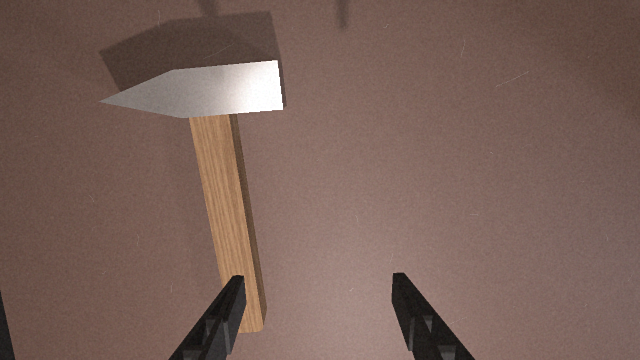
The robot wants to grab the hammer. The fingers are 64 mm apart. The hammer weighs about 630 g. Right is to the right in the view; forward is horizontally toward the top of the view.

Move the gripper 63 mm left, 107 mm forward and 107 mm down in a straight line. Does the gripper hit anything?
Yes
